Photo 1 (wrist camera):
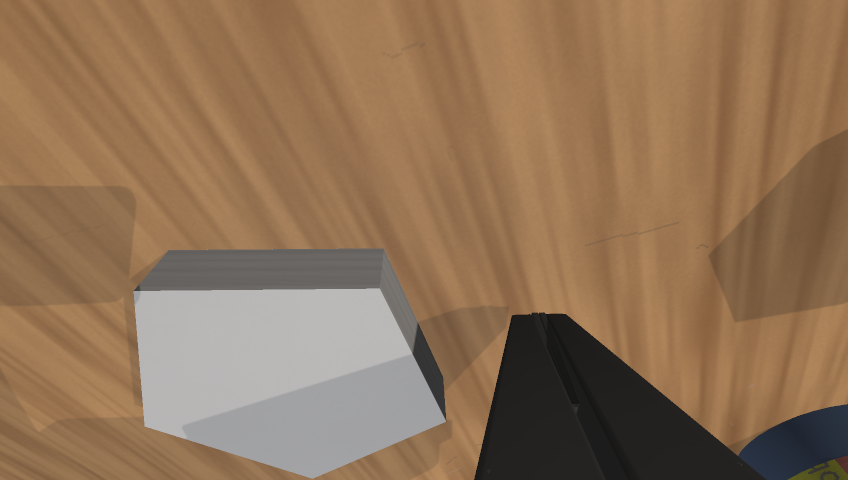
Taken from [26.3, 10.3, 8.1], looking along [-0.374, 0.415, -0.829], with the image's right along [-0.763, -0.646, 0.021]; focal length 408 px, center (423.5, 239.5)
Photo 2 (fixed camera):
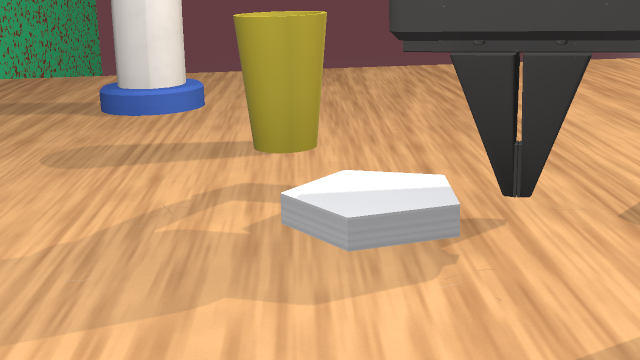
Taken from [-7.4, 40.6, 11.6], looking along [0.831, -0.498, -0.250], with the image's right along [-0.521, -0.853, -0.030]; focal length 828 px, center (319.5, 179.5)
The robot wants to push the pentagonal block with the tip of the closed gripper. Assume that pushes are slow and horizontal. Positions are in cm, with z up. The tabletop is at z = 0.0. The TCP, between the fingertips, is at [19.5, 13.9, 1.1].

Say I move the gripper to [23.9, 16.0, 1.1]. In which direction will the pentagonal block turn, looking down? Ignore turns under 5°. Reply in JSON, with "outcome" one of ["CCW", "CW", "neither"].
{"outcome": "CCW"}

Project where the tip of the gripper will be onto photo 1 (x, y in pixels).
[333, 287]

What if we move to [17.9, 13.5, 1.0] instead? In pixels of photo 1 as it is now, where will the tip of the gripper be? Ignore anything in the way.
[590, 339]

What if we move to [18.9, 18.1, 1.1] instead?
[437, 412]

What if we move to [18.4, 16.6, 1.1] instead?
[489, 394]

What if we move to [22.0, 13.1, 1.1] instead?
[487, 248]

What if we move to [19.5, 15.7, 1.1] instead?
[484, 360]
